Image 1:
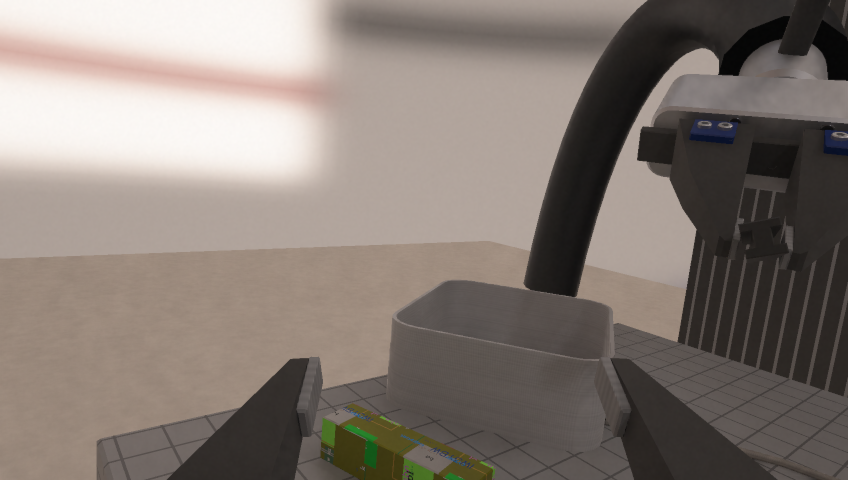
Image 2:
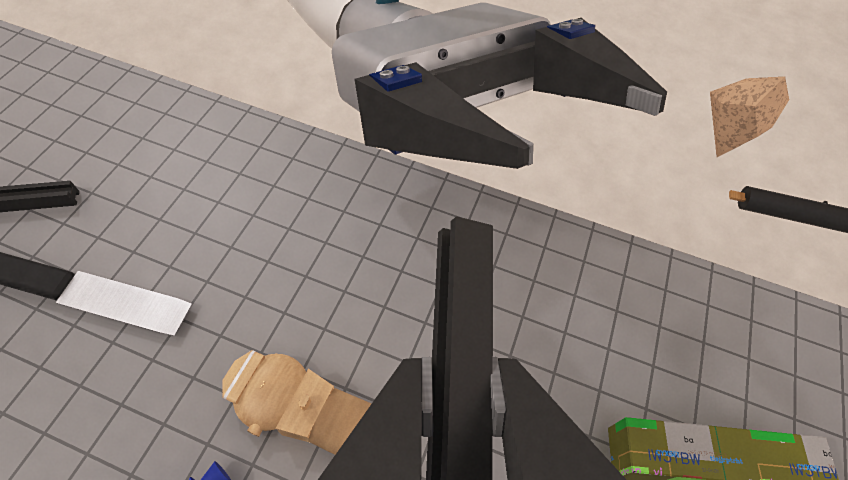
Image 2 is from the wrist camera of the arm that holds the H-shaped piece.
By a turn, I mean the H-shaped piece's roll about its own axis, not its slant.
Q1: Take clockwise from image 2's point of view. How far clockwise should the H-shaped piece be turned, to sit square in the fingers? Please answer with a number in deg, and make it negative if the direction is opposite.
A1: -23

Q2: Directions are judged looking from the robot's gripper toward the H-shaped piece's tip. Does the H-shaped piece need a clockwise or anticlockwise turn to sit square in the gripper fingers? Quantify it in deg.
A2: 23 degrees anticlockwise
